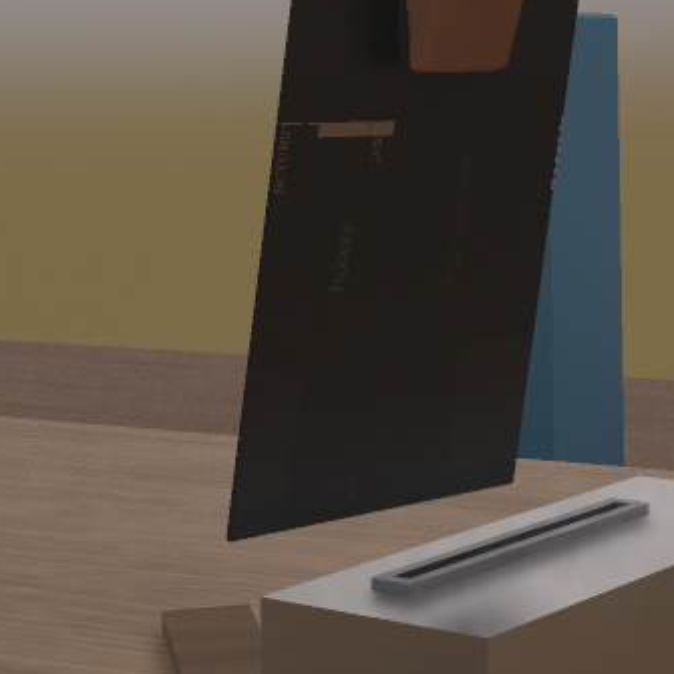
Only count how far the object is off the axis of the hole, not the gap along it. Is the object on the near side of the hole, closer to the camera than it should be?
Yes

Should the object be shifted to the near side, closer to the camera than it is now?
No

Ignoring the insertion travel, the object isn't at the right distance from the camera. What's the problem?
It's too close to the camera.

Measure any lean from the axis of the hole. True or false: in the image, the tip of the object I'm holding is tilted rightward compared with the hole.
False

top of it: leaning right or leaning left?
right

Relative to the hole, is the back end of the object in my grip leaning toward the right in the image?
Yes

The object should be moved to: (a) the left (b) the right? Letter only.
b

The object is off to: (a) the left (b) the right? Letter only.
a

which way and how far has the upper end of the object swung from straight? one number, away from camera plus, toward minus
-6.9°

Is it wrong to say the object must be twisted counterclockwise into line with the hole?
No

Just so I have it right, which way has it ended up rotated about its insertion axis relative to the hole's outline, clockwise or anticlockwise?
Clockwise

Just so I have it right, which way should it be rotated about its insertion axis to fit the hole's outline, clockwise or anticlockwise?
Anticlockwise
